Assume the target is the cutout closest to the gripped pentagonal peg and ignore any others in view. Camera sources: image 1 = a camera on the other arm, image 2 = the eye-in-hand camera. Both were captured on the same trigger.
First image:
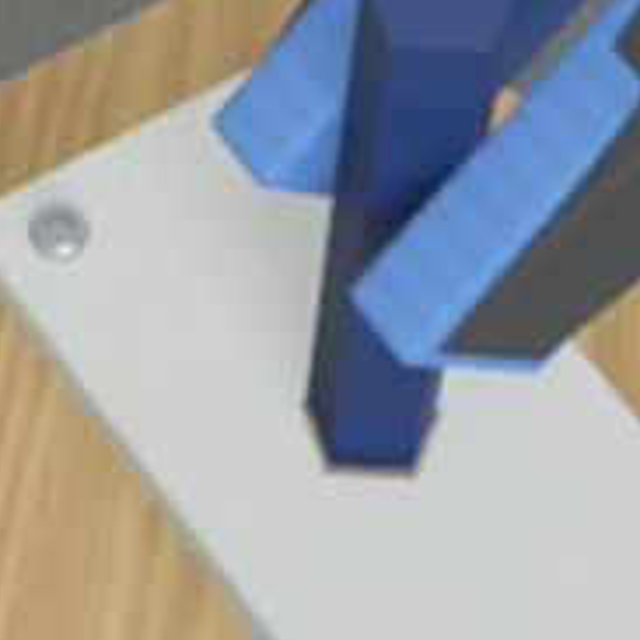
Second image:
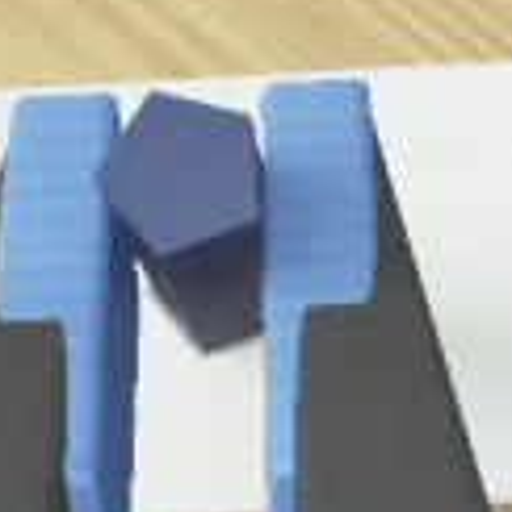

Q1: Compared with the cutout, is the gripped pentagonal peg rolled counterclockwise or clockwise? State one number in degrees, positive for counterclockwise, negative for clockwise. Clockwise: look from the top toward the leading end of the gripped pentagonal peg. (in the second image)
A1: 0.0
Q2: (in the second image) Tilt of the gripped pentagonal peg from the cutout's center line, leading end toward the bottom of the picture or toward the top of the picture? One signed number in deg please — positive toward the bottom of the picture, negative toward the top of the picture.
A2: 0.5
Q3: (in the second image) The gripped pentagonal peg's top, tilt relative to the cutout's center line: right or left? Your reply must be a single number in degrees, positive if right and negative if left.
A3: 0.2
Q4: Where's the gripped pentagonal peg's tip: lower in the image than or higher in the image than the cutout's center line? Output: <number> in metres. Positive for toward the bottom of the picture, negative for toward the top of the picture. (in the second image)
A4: 0.0001
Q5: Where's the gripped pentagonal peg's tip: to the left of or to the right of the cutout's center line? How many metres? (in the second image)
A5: 0.0000 m
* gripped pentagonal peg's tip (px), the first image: (371, 419)
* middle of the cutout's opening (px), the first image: (369, 421)
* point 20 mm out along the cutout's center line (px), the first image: (397, 271)
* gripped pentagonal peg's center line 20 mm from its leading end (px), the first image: (395, 269)
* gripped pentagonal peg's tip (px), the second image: (223, 287)
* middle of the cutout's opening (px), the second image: (223, 286)
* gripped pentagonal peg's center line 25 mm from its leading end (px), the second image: (205, 237)
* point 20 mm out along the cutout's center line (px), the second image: (208, 250)
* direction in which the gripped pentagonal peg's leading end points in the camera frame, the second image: [0.04, 0.14, 0.99]
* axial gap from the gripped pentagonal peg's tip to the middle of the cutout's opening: 0.0002 m
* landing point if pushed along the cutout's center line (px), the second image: (223, 288)
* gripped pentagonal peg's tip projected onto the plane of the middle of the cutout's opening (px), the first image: (371, 420)
